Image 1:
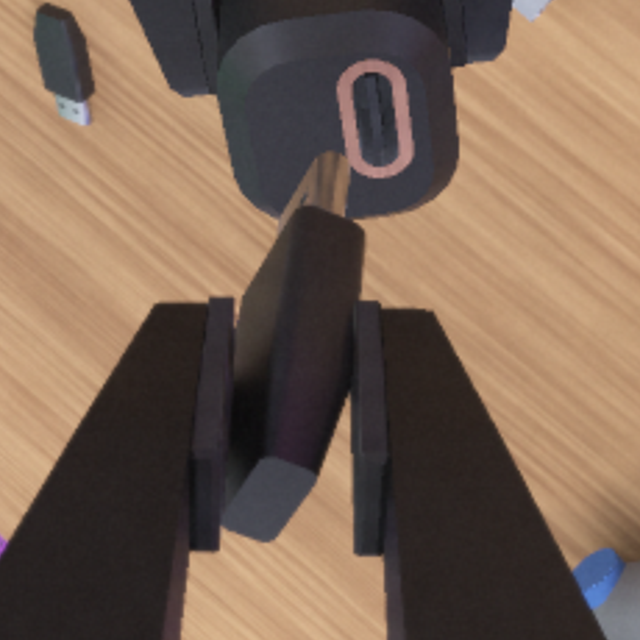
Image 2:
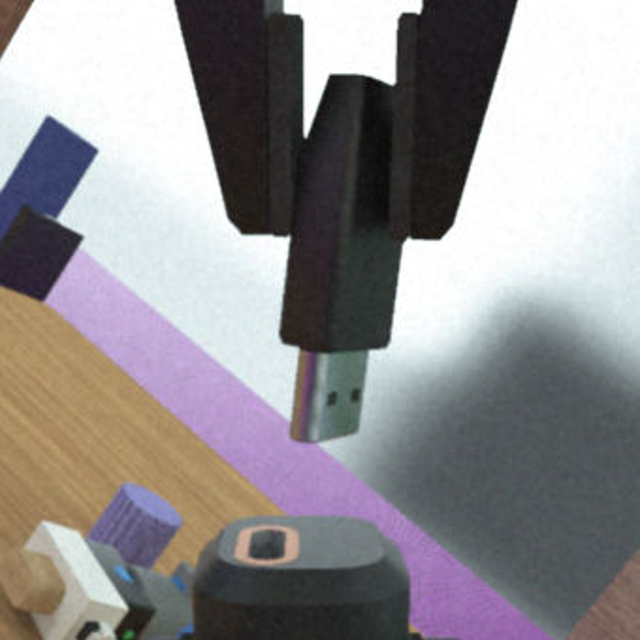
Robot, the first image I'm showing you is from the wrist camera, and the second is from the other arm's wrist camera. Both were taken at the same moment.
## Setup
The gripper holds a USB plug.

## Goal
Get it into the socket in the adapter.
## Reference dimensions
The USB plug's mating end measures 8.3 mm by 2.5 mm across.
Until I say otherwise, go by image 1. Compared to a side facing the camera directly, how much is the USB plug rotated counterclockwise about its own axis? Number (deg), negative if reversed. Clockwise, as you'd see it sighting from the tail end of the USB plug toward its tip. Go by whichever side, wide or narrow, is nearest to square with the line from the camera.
-17.7

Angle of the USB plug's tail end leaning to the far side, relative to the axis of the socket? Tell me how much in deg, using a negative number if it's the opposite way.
-0.4

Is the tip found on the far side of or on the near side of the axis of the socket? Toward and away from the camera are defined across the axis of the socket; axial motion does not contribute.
Near side

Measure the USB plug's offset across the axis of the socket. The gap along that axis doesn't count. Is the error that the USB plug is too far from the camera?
No

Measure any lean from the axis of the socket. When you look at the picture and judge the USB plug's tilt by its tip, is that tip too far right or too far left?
The tip is too far right.

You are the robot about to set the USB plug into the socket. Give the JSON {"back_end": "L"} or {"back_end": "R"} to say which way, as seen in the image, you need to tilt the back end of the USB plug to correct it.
{"back_end": "R"}

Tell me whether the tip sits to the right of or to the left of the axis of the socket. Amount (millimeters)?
4.6 mm left

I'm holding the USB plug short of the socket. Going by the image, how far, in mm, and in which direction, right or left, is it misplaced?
4.6 mm, left

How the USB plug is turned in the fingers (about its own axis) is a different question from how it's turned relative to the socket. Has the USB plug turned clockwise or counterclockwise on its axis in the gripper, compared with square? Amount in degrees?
22.6° clockwise

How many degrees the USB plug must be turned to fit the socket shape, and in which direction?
31.9° counterclockwise

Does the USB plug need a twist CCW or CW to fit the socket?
It needs a 31.9° twist CCW.
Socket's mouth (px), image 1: [375, 120]
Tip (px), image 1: [314, 193]
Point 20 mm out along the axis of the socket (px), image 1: [393, 313]
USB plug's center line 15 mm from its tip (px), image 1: [289, 354]
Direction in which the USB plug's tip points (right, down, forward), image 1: [0.09, -0.59, 0.80]
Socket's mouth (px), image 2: [267, 544]
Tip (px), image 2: [324, 436]
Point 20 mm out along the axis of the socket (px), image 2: [265, 293]
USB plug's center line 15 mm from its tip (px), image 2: [349, 238]
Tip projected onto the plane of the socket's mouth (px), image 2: [323, 549]
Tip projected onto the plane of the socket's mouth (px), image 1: [311, 113]

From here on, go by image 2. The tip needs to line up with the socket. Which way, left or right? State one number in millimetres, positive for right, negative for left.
-4.5

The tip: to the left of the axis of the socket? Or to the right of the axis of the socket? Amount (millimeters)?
4.5 mm right
